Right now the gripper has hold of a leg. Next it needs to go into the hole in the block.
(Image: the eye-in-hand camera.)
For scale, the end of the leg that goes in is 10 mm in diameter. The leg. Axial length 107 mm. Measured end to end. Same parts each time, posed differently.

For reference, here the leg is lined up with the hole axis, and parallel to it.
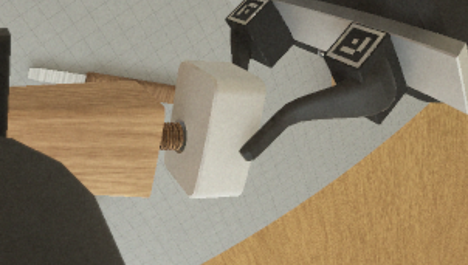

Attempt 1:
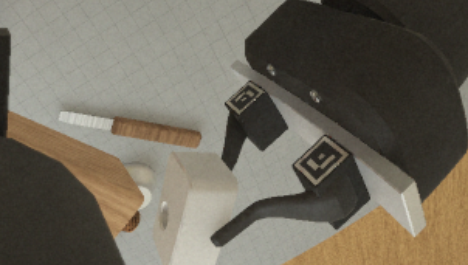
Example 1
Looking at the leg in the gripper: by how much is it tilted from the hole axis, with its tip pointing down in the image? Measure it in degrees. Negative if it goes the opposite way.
+19

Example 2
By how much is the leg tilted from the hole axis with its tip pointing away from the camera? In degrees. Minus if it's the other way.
+24

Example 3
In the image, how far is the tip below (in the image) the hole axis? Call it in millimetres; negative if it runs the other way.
+2.3

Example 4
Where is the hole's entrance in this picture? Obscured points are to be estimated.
(163,216)

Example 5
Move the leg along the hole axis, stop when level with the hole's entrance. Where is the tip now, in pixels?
(167,221)

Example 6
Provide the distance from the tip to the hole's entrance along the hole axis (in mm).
14.6 mm

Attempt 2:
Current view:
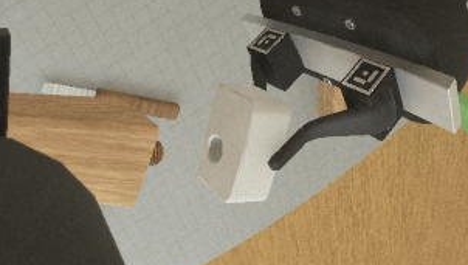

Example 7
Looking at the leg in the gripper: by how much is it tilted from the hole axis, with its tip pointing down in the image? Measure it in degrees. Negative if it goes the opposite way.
+3

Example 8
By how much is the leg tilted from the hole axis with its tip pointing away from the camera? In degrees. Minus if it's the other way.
+9

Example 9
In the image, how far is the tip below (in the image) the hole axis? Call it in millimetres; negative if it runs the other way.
+1.7

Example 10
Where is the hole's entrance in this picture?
(214,149)

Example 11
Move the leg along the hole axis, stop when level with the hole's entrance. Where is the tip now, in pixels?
(213,153)

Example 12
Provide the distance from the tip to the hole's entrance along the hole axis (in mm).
27.4 mm

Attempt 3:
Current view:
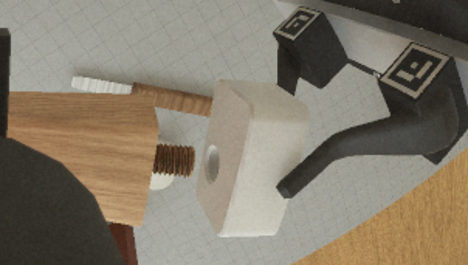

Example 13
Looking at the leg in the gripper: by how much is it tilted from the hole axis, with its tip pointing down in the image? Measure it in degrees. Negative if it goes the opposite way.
+3

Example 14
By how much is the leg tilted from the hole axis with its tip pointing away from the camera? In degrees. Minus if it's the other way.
-8

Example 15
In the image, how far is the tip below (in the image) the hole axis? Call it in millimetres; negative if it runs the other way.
-0.6

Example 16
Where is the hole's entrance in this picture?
(211,164)

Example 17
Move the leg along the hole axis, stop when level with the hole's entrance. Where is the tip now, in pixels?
(214,162)

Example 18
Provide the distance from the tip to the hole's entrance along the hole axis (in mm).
7.7 mm

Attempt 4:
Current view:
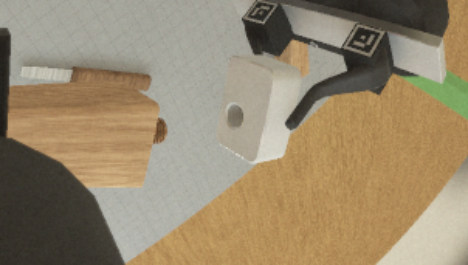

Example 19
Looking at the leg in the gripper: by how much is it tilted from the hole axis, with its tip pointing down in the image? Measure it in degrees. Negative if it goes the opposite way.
+4

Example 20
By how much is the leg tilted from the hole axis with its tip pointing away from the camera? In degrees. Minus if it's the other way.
-1

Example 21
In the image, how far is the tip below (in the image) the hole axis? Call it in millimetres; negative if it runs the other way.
+2.4

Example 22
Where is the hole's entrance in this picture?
(233,116)

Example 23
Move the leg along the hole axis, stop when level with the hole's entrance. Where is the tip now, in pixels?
(241,120)

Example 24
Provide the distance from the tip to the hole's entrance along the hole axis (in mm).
45.8 mm

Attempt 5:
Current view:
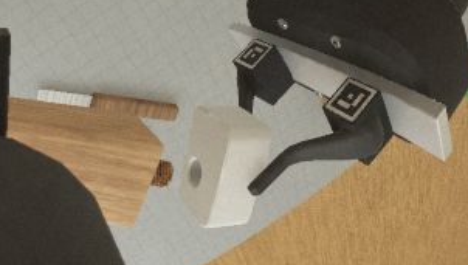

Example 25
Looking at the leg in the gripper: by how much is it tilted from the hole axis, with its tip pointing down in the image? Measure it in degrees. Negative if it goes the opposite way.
+11

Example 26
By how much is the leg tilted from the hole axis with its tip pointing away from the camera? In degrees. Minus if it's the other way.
+4

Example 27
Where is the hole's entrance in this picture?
(193,172)

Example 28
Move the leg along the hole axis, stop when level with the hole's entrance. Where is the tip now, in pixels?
(208,172)

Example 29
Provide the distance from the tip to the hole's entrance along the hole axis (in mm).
18.4 mm

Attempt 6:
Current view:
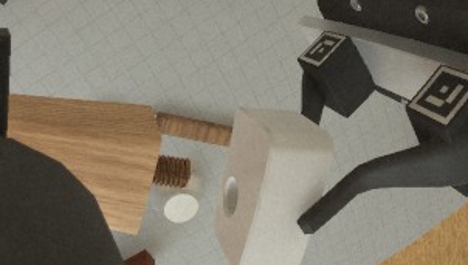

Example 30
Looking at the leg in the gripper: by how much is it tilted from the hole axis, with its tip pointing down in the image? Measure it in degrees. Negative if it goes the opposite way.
+5

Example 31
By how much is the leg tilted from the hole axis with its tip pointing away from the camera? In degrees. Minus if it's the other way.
-1

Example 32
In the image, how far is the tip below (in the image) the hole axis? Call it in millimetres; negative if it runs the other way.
-6.5

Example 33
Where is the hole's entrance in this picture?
(230,197)

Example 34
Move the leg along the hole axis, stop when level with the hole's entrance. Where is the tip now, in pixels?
(219,175)

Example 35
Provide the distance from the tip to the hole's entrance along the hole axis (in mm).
11.3 mm

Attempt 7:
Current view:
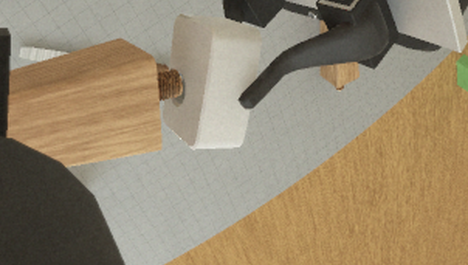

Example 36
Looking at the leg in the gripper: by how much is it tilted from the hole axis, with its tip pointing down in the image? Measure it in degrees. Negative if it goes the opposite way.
-13

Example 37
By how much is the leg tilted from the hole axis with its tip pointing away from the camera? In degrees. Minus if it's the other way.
-3

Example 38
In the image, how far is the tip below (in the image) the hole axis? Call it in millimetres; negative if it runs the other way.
-2.5

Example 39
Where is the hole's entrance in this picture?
(177,89)

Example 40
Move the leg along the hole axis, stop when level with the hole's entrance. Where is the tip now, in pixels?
(182,82)

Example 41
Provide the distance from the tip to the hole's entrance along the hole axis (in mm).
2.4 mm
